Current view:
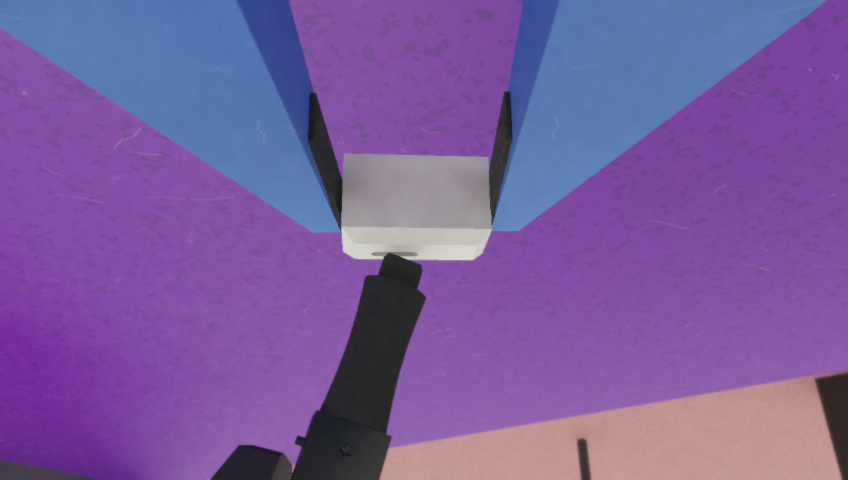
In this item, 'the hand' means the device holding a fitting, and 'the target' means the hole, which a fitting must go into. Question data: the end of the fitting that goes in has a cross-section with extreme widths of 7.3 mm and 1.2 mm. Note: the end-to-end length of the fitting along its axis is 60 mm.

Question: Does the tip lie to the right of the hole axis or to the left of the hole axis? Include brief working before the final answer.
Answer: Tip at (404, 259), hole at (395, 254)
Gap along the axis ≈ 1.1 mm
Pushed straight in, it lands at (404, 254)
Its miss has a component of 9.7 px to the right
Scale that way ≈ 5.67 px/mm
Offset = 9.7 / 5.67 = 1.7 mm
=> Right
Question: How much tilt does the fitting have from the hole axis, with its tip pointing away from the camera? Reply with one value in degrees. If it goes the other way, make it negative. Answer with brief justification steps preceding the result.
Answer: If it were straight, the fitting would be seen about 70° from end-on
It's seen about 62° from end-on
Its back end leans 70 - 62 = 8° nearer to the camera, so its tip points further from the camera
=> 8
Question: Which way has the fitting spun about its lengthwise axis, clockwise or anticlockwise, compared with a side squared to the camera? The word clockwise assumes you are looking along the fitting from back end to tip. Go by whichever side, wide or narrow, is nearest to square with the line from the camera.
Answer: Clockwise
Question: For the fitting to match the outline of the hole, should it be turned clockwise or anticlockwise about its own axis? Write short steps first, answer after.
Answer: Across its tip, its midline runs from (388, 253) to (421, 266)
Matched to the hole, that would run from (387, 255) to (421, 264)
So it's rolled about 12° clockwise
=> Anticlockwise
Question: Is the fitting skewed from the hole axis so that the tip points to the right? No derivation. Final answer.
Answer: Yes
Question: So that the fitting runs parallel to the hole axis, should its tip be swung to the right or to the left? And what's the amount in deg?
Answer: Left, 16°
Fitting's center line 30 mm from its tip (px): (353, 421)
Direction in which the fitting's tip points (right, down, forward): [0.25, -0.83, 0.50]
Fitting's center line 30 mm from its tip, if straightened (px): (405, 434)
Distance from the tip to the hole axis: 1.7 mm
